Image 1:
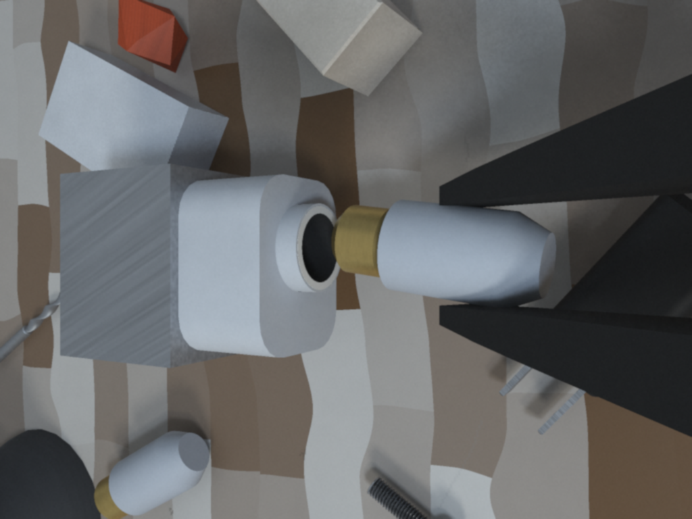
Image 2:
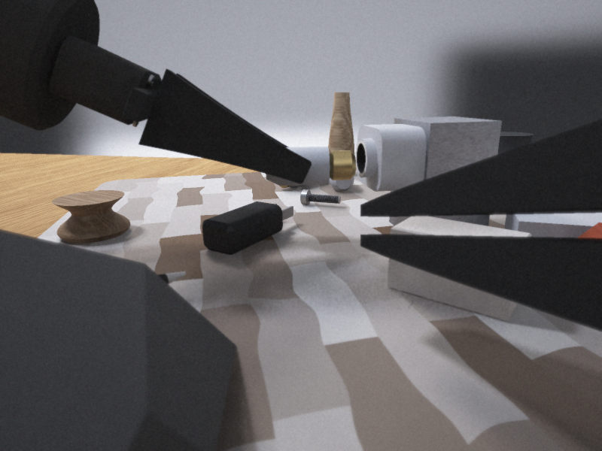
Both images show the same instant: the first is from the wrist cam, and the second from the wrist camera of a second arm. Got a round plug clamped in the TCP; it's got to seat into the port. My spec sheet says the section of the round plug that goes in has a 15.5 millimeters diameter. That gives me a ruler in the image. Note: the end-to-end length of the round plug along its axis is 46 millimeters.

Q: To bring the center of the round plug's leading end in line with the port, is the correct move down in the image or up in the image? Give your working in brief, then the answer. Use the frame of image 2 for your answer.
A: Tip at (354, 165), port at (361, 158)
Gap along the axis ≈ 4.4 mm
Pushed straight in, it lands at (362, 164)
Its miss has a component of 6.5 px down in the image
Scale that way ≈ 1.9 px/mm
Offset = 6.5 / 1.9 = 3.4 mm
=> up
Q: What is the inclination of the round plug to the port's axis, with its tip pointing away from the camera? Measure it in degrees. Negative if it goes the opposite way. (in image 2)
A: -7
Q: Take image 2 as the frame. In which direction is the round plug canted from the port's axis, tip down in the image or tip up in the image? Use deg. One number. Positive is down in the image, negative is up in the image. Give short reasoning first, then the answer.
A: Tip at (354, 165)
20 mm back along its center line: (316, 165)
If it were straight, that would be at (317, 166)
The difference has a component of 0.9 px up in the image
At about 1.93 px/mm, that's 0.9 / 1.93 = 0.5 mm
Its rear end leans asin(0.5 / 20) = 1° that way, so its tip points down in the image
=> 1
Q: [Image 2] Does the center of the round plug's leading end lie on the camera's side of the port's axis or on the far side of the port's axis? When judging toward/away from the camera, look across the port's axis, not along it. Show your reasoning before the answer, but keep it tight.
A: Image 2: tip at (354, 165), port at (361, 158)
Image 1: tip at (343, 237), port at (320, 247)
Let g be the gap along the axis, d the offset away from image 2's camera, and s the offset downward in image 2
s ≈ 3.4 mm
In image 2 it looks 3.6 mm out along the axis: 0.95 g + 0.3 d = 3.6
In image 1 it looks -2.4 mm across the axis (down is positive): 0.99 d - 0.15 s = -2.4
Solving: g = 4.4 mm, d = -1.9 mm
=> camera's side
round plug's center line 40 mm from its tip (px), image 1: (515, 261)
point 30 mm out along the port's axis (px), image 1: (443, 247)
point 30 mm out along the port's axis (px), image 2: (305, 160)
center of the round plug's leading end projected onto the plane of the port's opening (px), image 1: (327, 237)
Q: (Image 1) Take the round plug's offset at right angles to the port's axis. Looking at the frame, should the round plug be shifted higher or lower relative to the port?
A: Lower
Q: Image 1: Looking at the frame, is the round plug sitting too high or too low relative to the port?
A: Too high
